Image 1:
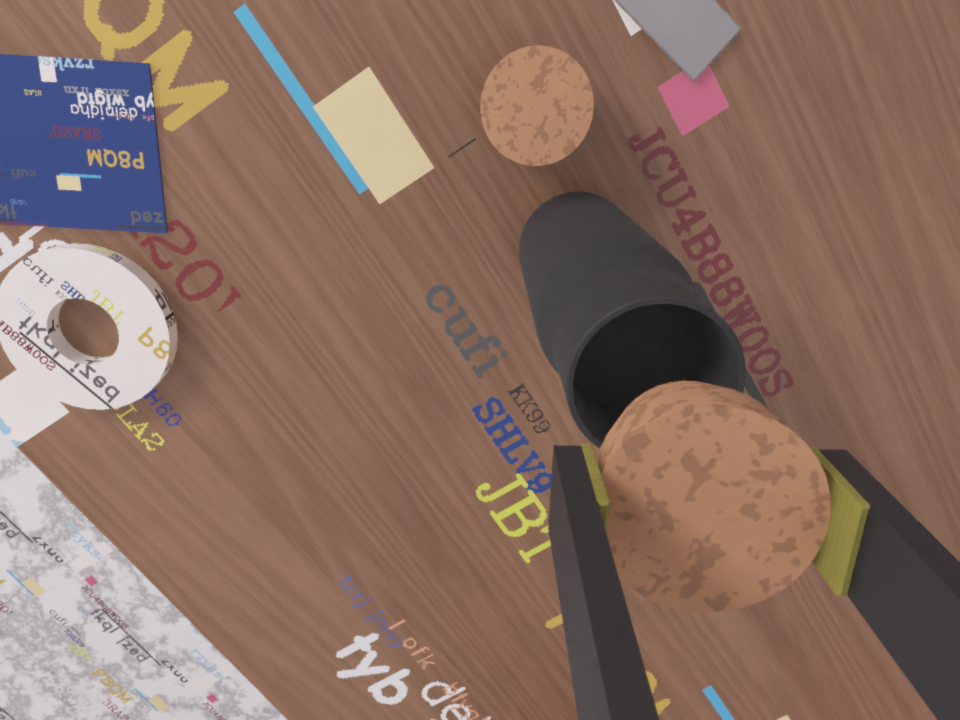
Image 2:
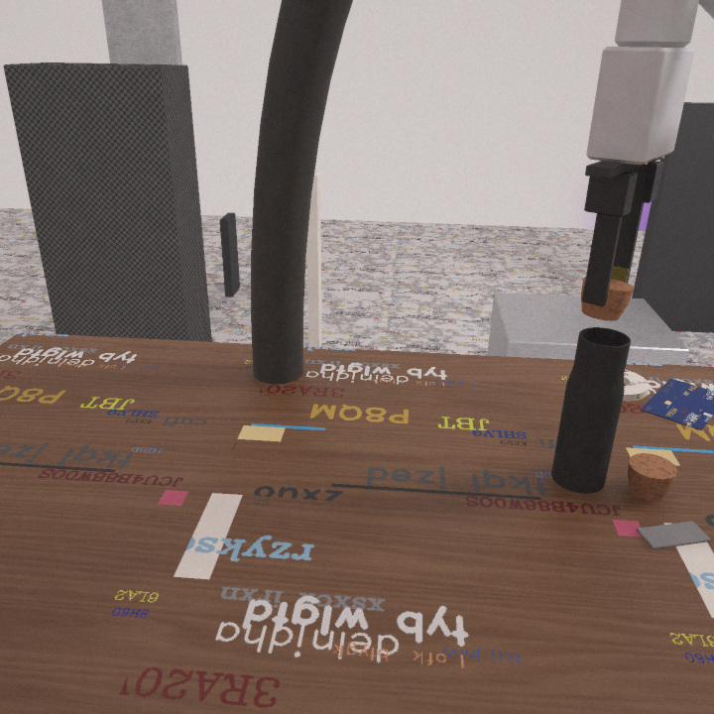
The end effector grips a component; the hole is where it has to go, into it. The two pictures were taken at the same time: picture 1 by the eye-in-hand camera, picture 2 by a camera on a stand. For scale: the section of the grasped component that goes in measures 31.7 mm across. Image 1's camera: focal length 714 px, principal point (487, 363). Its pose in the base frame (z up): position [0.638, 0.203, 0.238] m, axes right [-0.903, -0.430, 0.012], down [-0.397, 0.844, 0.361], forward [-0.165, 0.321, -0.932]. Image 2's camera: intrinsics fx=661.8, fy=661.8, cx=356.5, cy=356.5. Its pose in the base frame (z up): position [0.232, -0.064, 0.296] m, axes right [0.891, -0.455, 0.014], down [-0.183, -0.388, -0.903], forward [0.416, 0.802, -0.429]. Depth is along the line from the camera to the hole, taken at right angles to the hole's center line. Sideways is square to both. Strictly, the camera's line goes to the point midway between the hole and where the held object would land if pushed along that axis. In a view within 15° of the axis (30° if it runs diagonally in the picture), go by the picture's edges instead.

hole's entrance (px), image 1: (655, 383)
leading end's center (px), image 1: (682, 447)
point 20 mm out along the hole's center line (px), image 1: (683, 430)
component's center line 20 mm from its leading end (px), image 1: (705, 504)
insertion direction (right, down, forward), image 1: [-0.01, -0.36, 0.93]
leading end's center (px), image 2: (600, 314)
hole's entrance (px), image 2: (604, 336)
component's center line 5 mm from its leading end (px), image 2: (601, 308)
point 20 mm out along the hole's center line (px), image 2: (609, 310)
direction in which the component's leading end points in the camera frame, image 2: [-0.12, 0.92, 0.38]
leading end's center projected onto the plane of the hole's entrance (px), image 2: (596, 335)
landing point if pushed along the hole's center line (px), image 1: (661, 409)
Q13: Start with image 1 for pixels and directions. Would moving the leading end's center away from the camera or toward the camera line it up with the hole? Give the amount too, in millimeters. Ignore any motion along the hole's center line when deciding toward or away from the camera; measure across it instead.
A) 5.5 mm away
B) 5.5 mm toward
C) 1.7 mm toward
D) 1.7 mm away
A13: B
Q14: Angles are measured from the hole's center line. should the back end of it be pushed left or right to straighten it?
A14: right
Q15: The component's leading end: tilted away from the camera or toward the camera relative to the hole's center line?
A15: away
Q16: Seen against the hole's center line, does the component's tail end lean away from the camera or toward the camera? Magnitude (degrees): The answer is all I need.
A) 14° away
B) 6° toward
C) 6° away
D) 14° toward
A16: B
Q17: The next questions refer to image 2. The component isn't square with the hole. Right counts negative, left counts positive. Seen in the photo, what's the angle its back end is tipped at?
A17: -4°
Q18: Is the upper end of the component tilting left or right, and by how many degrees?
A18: Right, 4 degrees
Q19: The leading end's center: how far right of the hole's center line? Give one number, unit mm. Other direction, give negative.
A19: -5.7
